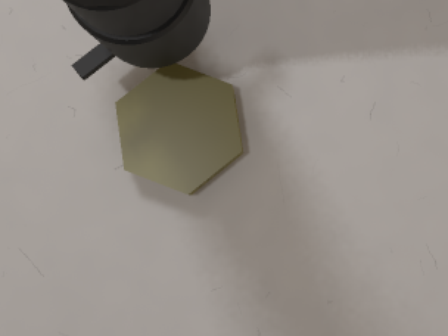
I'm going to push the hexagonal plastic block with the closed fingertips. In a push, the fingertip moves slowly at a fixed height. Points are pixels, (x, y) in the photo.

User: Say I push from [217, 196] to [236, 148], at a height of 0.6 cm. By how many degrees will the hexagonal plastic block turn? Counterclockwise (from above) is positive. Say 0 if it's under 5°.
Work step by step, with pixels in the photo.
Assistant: In the photo, it goes mostly up.
The center of mass is at [180, 128].
The push's line passes right of the center of mass.
Pushing up, right of the center of mass, turns it counterclockwise.
Answer: 15
